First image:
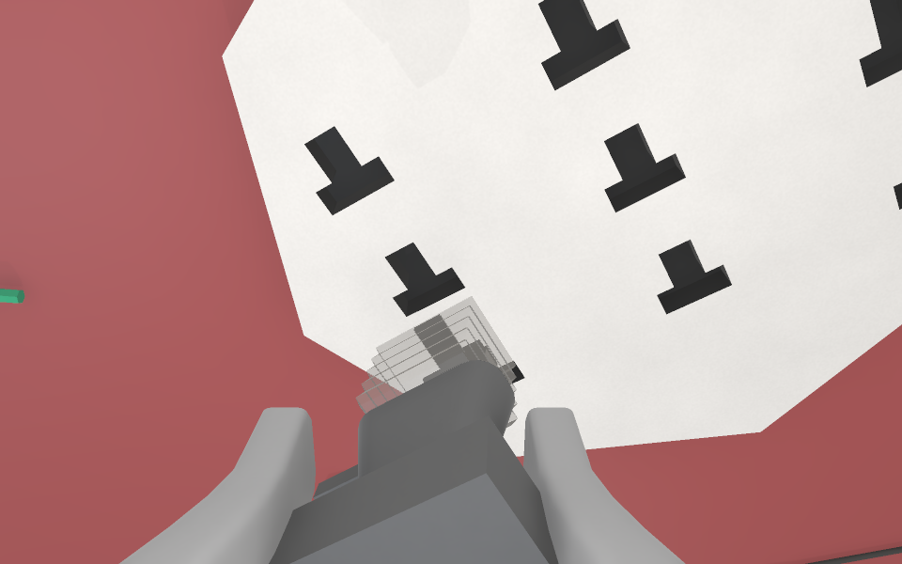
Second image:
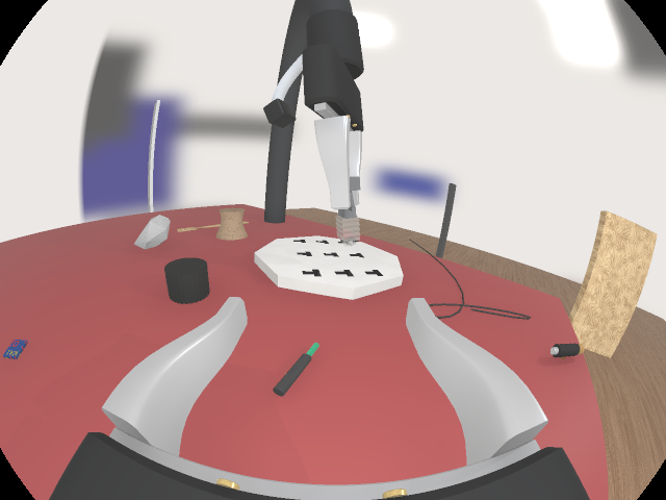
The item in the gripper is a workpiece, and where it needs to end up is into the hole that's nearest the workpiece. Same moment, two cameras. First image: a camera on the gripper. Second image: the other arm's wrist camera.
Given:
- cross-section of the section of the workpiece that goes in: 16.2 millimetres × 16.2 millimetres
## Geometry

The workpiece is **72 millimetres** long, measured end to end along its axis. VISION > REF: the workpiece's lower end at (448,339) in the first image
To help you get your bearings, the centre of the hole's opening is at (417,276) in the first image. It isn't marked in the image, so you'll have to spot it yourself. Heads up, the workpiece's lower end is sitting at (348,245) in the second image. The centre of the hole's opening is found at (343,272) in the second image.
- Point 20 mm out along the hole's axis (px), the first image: (414,318)
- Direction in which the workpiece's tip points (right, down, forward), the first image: [0.07, -0.36, 0.93]
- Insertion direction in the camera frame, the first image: [0.00, -0.51, 0.86]
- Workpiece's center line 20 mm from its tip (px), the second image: (347,227)
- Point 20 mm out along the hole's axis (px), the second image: (345,255)
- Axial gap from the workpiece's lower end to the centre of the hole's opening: 29 mm
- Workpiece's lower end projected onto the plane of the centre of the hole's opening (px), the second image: (345,270)
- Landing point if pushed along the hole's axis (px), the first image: (448,277)

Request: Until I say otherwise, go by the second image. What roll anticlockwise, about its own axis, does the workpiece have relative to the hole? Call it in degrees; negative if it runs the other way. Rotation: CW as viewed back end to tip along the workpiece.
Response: 2

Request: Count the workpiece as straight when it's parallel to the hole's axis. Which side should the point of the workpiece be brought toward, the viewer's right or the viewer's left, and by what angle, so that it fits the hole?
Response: The viewer's left, 10°

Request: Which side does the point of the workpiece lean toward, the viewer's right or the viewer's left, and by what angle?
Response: The viewer's right, 10°

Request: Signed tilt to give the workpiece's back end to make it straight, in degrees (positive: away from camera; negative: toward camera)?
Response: +3°

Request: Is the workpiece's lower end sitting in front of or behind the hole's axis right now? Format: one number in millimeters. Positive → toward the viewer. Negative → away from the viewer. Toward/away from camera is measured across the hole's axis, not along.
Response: -8

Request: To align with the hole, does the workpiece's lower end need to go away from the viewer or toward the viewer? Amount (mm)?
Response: 8 mm toward

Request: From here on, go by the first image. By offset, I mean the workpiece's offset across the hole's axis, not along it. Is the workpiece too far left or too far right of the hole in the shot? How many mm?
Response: Right, 8 mm
